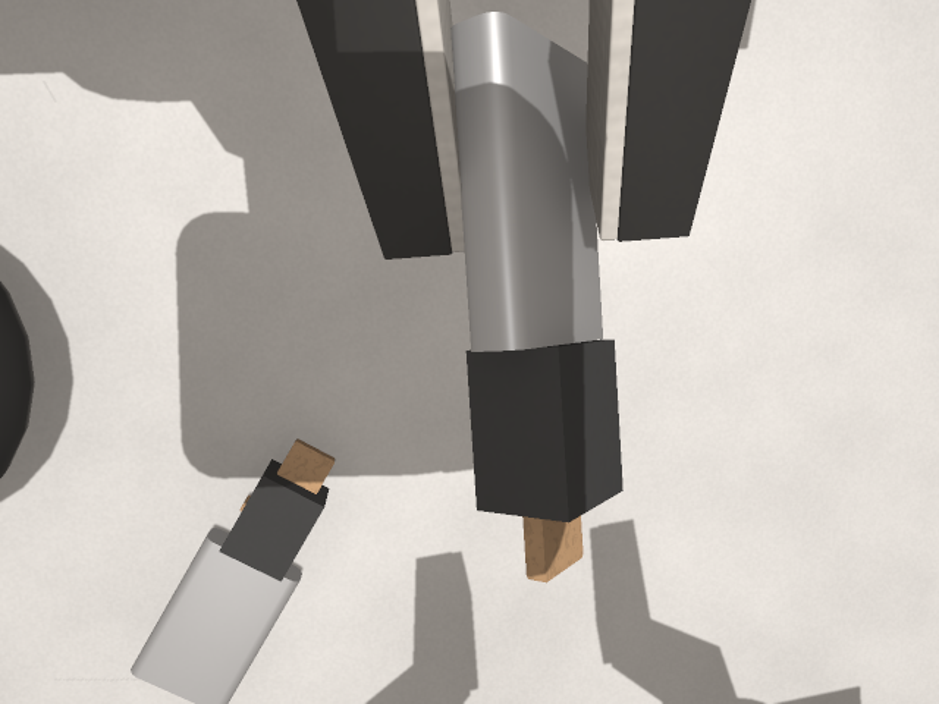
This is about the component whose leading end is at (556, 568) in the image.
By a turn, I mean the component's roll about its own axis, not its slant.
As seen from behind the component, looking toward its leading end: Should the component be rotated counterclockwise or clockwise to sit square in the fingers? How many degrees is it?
counterclockwise, 31 degrees
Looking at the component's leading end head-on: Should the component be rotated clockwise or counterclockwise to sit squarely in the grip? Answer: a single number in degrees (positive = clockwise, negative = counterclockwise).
31
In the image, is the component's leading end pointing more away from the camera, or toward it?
away
